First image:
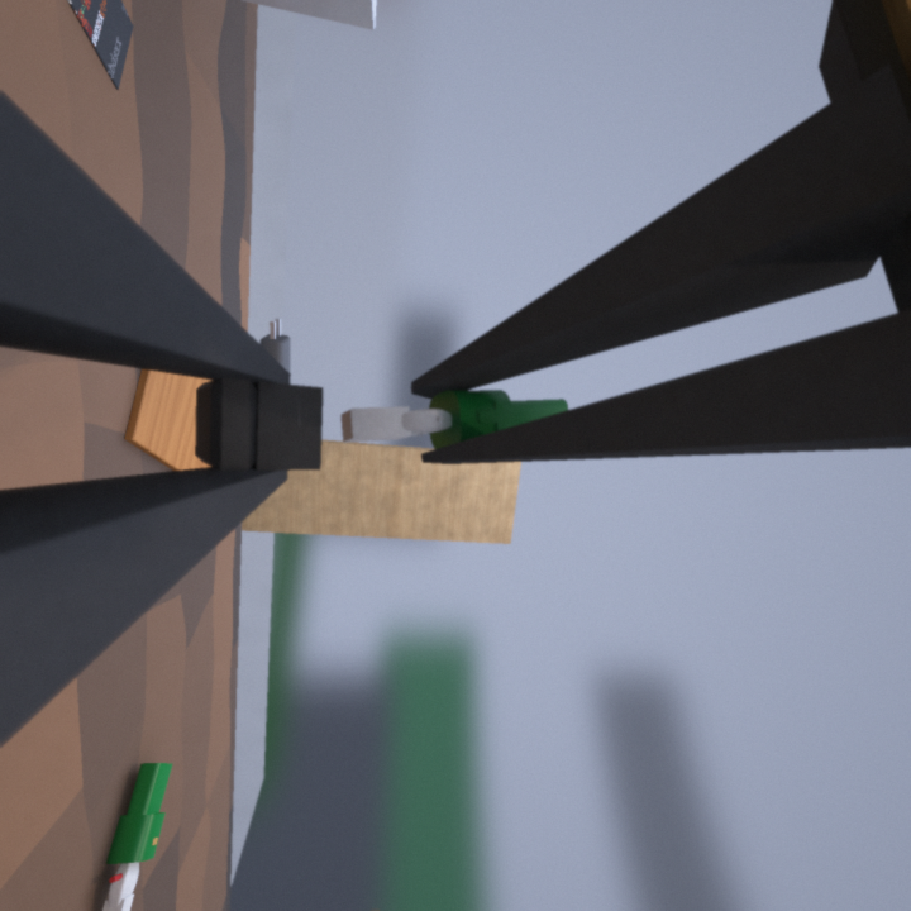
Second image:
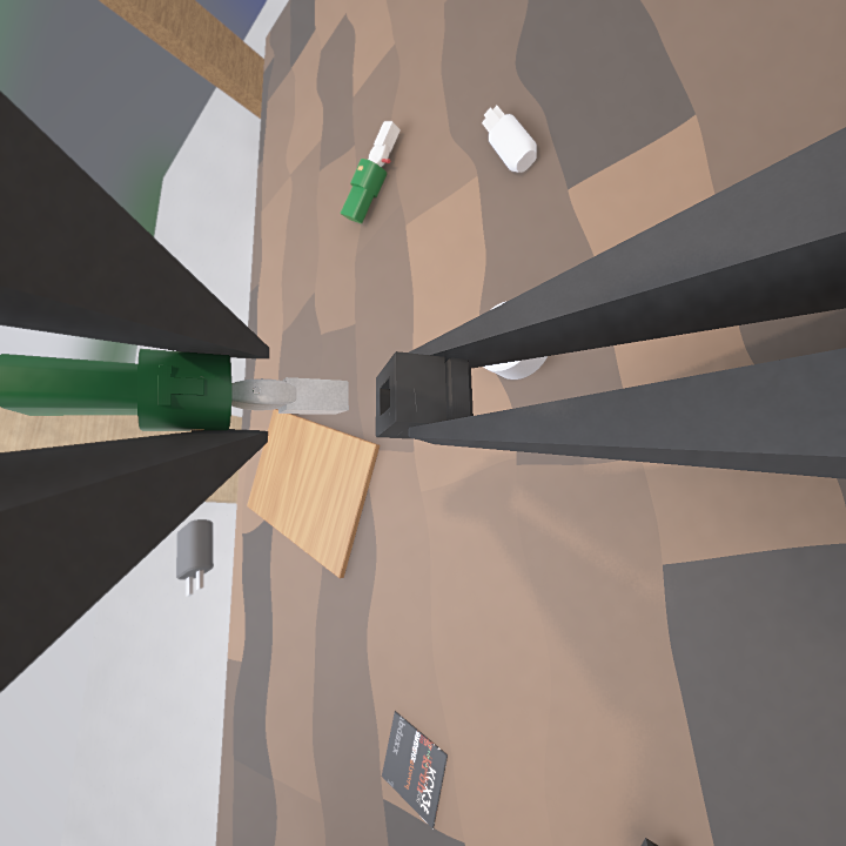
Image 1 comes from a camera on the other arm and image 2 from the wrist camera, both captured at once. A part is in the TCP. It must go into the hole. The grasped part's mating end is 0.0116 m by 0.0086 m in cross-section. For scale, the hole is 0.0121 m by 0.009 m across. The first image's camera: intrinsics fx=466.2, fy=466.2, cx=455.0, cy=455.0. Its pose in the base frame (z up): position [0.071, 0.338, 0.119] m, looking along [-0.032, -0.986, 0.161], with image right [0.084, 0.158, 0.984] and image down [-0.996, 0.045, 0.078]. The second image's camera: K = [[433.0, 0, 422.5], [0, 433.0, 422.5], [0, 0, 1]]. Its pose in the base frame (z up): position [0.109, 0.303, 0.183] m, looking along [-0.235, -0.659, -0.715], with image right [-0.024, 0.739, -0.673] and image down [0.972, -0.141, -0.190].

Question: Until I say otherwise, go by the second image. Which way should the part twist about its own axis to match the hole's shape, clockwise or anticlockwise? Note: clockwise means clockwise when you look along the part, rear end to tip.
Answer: Anticlockwise
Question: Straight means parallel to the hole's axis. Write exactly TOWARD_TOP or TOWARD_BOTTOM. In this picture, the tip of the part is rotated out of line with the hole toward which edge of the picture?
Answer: TOWARD_TOP
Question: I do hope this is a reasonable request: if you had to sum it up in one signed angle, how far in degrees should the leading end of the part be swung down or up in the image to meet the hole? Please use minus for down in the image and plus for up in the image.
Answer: -2°
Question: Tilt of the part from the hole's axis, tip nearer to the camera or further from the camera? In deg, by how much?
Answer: Further, 10°
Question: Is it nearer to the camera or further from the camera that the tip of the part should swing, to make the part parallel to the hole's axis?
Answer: Nearer
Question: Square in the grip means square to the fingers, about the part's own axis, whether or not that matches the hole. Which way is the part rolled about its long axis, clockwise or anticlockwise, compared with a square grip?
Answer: Anticlockwise
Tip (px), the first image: (346, 426)
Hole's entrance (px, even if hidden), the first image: (306, 427)
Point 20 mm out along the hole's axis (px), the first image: (373, 430)
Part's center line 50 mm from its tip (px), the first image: (494, 419)
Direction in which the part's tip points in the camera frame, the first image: [-0.88, 0.07, -0.47]
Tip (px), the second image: (342, 398)
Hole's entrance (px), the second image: (384, 397)
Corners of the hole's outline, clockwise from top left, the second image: (389, 376), (389, 406), (379, 416), (379, 388)
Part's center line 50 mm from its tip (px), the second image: (140, 391)
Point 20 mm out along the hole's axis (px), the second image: (316, 391)
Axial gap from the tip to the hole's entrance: 12.3 mm
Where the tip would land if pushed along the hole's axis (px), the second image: (382, 401)
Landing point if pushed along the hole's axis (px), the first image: (303, 424)
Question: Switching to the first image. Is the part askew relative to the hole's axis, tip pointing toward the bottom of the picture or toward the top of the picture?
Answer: Down
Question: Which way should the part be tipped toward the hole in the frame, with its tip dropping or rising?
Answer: rising
